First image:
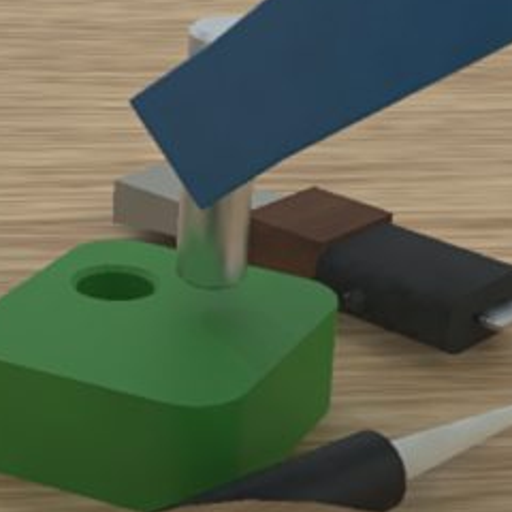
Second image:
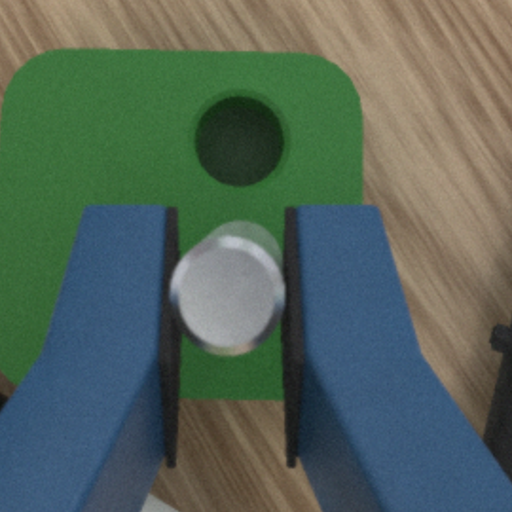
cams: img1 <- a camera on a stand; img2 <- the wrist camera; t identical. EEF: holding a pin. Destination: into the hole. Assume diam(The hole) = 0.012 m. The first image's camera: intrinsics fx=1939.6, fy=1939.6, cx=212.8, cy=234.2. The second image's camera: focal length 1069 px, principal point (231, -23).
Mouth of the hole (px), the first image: (115, 282)
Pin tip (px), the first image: (210, 276)
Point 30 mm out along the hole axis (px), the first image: (121, 92)
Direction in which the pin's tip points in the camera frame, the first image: [-0.06, 0.91, 0.42]
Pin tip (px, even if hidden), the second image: (240, 262)
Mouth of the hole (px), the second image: (239, 140)
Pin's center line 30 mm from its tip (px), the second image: (230, 286)
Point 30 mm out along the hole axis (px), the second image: (240, 122)
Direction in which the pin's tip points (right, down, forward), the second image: [0.04, 0.18, 0.98]
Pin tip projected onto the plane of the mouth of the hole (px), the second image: (240, 261)
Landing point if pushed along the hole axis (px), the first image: (209, 302)

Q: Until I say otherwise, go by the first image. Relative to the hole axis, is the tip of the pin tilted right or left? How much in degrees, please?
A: Left, 1°

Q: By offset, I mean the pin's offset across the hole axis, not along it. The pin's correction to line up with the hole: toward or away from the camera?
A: Away

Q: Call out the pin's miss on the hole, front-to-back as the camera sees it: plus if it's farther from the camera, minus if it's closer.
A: -6.2 mm

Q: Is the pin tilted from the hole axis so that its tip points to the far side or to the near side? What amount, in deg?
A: Far side, 3°

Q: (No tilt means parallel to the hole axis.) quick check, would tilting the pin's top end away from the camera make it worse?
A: no

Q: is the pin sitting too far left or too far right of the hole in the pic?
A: too far right

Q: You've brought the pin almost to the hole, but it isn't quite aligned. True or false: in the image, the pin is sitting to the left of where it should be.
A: False

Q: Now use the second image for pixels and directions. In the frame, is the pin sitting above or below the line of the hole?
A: Below

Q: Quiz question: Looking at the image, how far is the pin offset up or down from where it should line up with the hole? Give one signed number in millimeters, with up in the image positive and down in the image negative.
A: -15.5 mm

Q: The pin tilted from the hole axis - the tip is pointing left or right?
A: Right

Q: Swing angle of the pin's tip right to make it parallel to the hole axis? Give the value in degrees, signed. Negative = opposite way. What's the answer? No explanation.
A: -2
